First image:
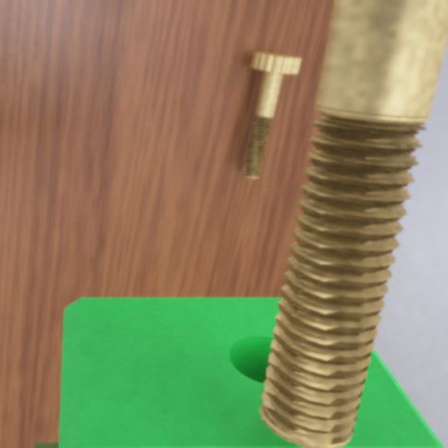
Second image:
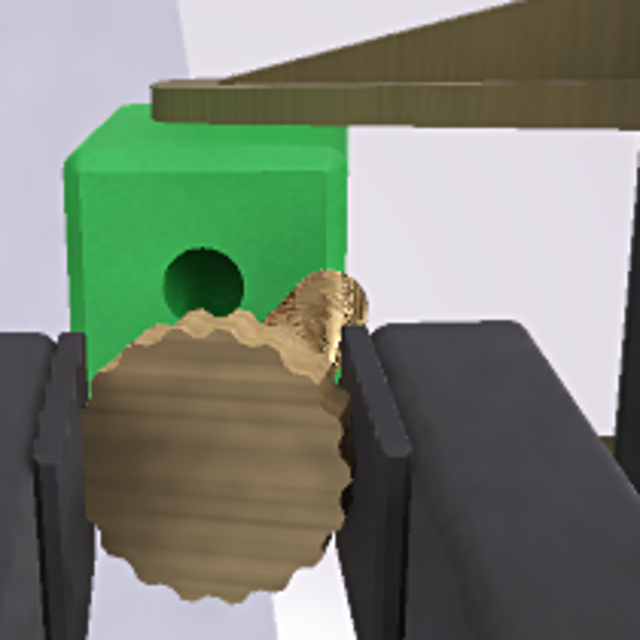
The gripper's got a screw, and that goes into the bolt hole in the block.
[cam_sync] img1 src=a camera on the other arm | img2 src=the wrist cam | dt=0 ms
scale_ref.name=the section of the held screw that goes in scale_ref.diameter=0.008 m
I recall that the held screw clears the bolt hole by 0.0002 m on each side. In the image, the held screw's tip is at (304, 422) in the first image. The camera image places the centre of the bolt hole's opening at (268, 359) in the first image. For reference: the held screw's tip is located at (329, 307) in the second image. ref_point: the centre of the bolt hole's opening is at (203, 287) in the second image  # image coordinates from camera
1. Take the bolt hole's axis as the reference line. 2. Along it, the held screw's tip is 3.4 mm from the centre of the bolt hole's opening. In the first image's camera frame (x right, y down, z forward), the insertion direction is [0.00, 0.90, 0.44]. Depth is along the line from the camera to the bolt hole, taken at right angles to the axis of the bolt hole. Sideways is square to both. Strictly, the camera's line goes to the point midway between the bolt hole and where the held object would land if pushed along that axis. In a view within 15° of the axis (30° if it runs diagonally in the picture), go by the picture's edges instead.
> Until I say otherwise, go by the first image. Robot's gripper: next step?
Tilt the screw's back end 9 degrees closer to the camera, pivoting on its tip. Move the screw 4.3 mm left and 12.3 mm farther from the camera. Then slide it straight in.
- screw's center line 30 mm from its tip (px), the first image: (378, 72)
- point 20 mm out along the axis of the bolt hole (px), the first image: (297, 191)
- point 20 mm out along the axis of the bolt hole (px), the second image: (181, 346)
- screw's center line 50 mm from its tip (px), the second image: (211, 461)
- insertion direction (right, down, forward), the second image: [0.15, -0.34, 0.93]
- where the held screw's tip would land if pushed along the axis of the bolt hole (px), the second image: (330, 298)
